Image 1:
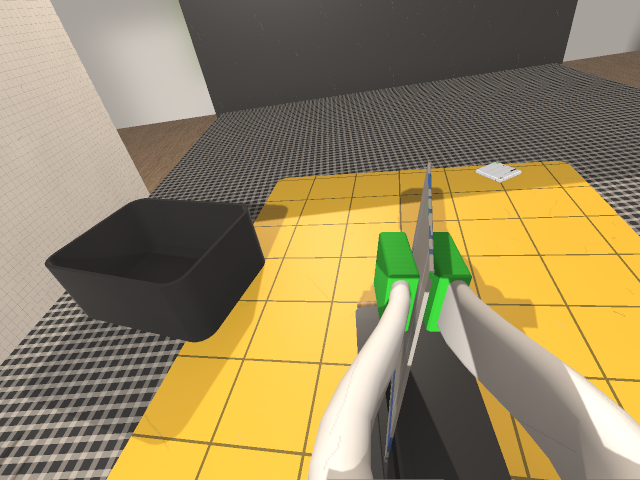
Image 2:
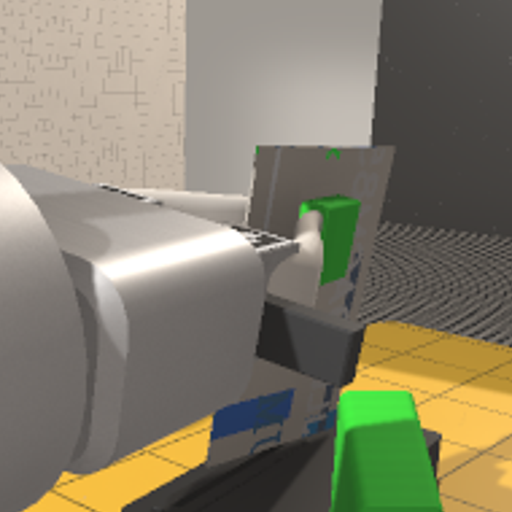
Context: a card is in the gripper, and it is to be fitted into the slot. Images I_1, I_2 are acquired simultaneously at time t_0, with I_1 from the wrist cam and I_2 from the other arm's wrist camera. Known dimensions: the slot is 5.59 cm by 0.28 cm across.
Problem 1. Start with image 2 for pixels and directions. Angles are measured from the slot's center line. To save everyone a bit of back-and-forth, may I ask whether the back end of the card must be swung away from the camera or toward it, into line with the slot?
Away

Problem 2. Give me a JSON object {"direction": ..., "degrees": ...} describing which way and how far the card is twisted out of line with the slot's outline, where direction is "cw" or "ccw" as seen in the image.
{"direction": "cw", "degrees": 12}

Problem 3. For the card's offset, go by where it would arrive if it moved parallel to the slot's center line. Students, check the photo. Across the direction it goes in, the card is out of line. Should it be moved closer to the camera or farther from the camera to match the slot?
Closer

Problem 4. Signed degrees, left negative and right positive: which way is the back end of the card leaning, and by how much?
+7°

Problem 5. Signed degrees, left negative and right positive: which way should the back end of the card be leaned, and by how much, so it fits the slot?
-7°

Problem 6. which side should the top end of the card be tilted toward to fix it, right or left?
left

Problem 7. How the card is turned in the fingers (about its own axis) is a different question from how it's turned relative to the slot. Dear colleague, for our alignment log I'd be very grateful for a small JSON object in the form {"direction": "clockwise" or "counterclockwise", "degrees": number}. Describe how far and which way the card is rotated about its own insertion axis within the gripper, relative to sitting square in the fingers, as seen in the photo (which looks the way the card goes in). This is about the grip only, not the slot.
{"direction": "clockwise", "degrees": 13}

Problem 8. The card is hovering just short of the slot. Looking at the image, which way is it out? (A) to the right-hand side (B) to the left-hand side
A
